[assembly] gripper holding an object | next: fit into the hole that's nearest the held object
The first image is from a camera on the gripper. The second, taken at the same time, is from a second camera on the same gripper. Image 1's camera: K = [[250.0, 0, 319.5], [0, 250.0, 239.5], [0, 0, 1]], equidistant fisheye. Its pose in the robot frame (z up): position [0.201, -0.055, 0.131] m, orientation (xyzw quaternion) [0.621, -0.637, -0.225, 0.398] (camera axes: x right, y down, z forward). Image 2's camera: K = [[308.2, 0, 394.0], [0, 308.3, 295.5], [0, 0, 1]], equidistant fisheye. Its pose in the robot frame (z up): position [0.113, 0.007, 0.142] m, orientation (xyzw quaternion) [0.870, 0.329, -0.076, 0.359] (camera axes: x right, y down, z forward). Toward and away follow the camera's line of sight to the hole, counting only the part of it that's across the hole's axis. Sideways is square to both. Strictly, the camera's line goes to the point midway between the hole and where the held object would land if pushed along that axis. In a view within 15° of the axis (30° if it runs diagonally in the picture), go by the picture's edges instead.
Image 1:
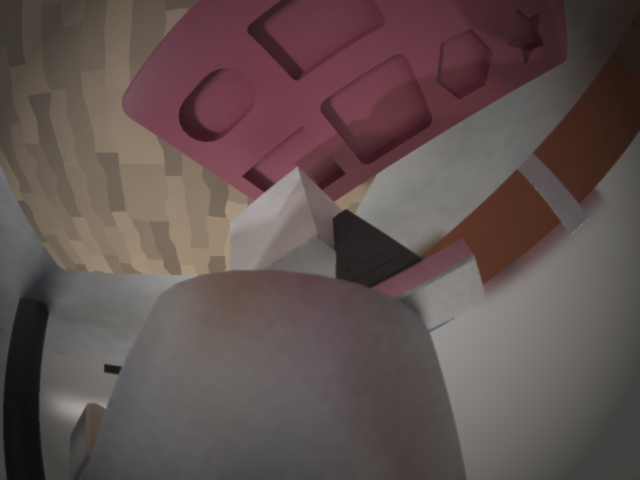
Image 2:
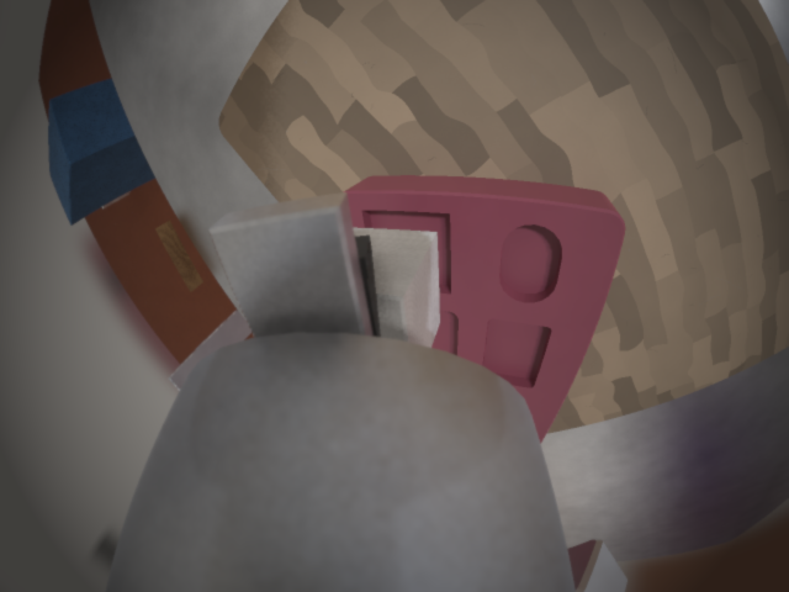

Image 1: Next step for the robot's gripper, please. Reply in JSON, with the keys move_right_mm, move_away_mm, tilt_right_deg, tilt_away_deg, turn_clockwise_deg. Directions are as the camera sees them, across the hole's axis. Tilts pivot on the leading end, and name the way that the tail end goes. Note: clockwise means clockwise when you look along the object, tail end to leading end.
{"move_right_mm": 7.1, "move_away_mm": -0.2, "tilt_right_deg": 0, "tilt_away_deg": 2, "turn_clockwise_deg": 0}
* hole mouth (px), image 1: (295, 174)
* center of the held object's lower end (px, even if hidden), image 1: (290, 216)
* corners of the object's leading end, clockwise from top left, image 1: (232, 220), (296, 167), (345, 214), (287, 252)
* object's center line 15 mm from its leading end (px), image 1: (296, 242)
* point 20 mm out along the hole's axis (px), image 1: (302, 199)
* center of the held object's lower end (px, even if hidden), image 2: (388, 275)
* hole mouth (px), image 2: (407, 252)
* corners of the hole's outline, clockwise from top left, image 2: (361, 209), (450, 213), (451, 294), (374, 283)
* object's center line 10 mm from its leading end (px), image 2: (378, 291)
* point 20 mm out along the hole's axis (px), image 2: (391, 275)
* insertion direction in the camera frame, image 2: [0.37, -0.57, 0.73]
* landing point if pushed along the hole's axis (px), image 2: (413, 240)
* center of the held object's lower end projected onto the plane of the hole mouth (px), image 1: (282, 177)

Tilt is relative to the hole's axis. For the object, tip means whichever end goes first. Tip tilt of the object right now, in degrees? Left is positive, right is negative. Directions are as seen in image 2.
+2.4°

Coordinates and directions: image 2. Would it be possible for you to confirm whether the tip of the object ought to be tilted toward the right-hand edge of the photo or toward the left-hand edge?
It ought to be tilted toward the right-hand edge.
